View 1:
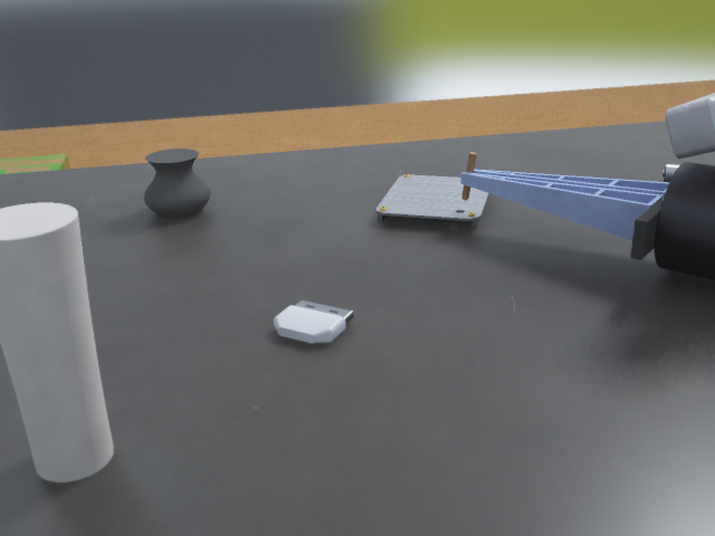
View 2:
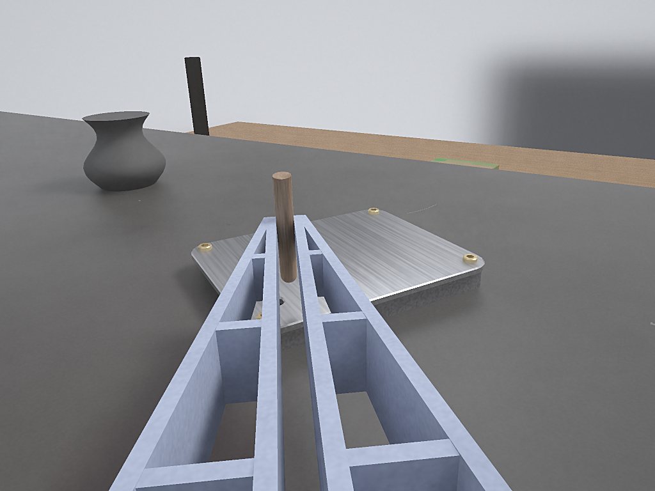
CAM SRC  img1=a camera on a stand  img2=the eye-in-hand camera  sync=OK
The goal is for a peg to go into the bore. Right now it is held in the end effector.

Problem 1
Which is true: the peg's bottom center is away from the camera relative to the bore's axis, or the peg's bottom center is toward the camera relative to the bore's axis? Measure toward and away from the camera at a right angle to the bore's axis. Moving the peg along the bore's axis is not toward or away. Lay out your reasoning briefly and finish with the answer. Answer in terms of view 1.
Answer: View 1: bottom at [464, 200], bore at [460, 211]
View 2: bottom at [289, 281], bore at [274, 301]
Let g be the gap along the axis, d the offset away from view 1's camera, and s the offset to the right in view 1
s ≈ 2.7 mm
In view 1 it looks 7.1 mm out along the axis: 0.94 g + 0.34 d = 7.1
In view 2 it looks 4.6 mm across the axis (right is positive): 0.88 d + 0.48 s = 4.6
Solving: g = 6.2 mm, d = 3.8 mm
=> Away

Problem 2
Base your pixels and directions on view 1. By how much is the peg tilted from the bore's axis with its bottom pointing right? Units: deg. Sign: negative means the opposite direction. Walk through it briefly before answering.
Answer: Bottom at [464, 200]
30 mm back along its center line: [472, 156]
If it were straight, that would be at [466, 154]
The difference has a component of 6.4 px right
At about 1.62 px/mm, that's 6.4 / 1.62 = 4.0 mm
Its top leans asin(4.0 / 30) = 8° that way, so its bottom points left
=> -8

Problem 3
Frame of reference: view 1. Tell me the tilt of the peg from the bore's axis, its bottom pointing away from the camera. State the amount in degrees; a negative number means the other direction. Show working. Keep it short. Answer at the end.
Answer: If it were straight, the peg would be seen about 71° from end-on
It's seen about 66° from end-on
Its top leans 71 - 66 = 5° toward the camera, so its bottom points away from the camera
=> 5

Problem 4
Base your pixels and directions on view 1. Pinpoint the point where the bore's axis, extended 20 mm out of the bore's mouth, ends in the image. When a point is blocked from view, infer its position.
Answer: [461, 181]

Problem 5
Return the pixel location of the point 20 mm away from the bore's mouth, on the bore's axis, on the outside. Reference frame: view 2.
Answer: [269, 236]

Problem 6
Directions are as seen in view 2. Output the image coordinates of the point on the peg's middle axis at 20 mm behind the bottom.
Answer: [284, 218]

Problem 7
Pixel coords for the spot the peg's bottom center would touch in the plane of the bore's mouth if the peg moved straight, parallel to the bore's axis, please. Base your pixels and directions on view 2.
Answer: [290, 300]

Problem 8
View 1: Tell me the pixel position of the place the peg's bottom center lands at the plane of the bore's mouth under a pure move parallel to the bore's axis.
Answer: [464, 209]
